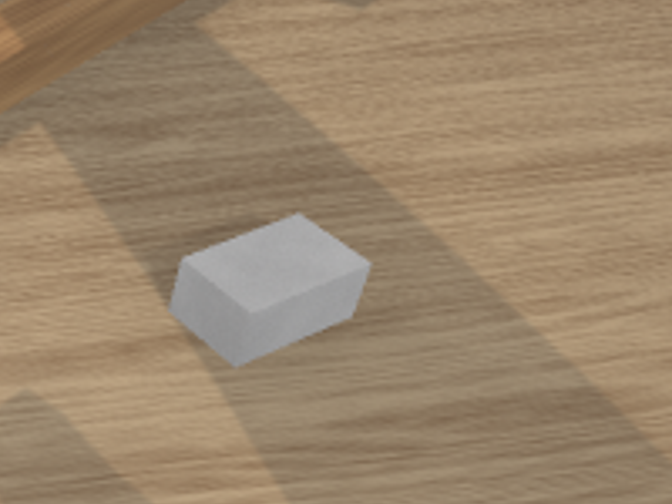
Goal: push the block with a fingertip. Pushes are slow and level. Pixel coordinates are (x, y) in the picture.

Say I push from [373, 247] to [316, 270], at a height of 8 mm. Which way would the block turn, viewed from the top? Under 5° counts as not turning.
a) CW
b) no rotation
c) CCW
b
